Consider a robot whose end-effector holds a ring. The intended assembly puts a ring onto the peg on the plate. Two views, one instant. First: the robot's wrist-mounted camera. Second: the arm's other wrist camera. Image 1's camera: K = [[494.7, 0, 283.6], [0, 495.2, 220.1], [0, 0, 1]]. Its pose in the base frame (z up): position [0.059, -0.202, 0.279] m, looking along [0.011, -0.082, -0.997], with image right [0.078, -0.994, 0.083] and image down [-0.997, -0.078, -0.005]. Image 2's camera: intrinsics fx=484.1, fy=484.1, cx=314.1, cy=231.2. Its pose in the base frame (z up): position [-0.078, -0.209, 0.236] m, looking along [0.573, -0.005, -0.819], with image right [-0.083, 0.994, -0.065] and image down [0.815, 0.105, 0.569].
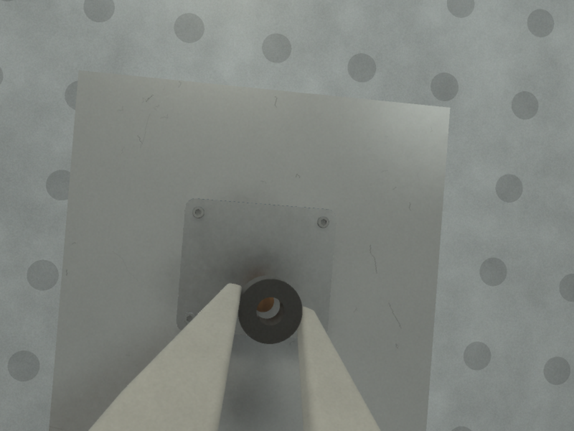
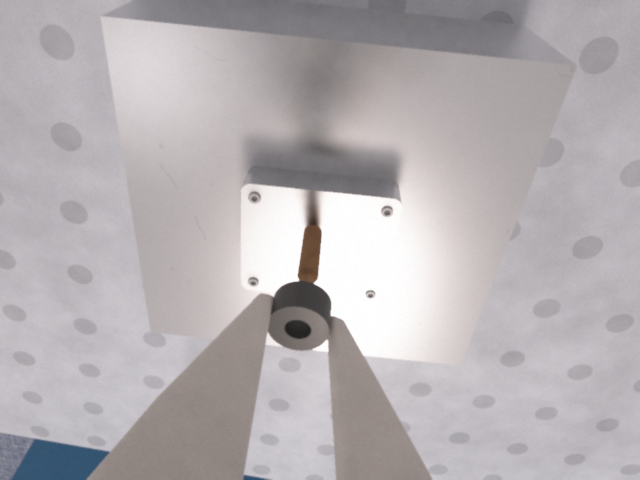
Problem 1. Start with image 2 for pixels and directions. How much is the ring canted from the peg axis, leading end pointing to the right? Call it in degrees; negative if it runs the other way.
2.3
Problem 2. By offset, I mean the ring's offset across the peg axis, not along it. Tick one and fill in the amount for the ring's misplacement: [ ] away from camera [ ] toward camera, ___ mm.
Away from camera, 1 mm
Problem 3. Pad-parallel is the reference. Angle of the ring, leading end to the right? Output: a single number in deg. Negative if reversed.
0.0
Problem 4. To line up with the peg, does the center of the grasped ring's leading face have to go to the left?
no
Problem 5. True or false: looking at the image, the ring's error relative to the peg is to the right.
False
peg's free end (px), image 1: [263, 301]
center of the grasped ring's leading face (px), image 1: [266, 305]
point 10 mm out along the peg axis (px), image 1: [264, 306]
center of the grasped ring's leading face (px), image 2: [302, 302]
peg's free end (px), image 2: [307, 278]
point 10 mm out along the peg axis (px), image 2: [305, 298]
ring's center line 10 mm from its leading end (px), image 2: [298, 324]
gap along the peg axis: 11 mm
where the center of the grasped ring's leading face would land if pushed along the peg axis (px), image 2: [305, 280]
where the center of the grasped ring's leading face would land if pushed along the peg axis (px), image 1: [265, 300]
